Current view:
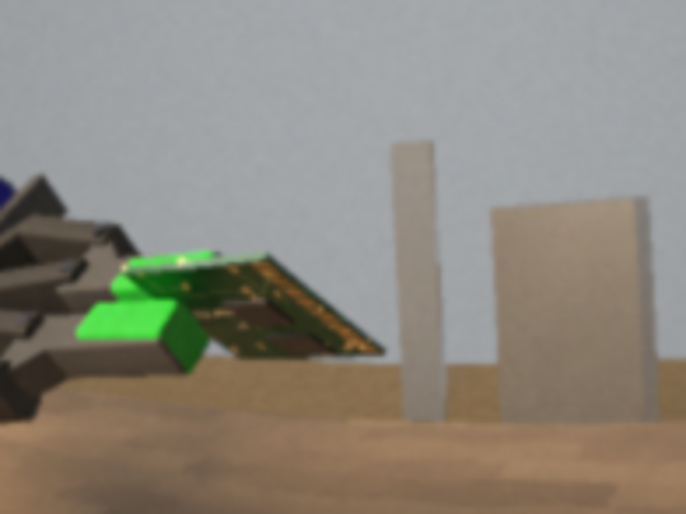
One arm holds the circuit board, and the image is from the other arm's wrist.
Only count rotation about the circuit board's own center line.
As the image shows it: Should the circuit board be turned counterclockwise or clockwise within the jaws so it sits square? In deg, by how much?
Clockwise, 17 deg
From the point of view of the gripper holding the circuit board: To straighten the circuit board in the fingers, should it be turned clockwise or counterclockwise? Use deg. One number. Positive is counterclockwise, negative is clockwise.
+17
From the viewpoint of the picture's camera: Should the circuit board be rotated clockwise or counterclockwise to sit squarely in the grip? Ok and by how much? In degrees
Clockwise, 17 deg
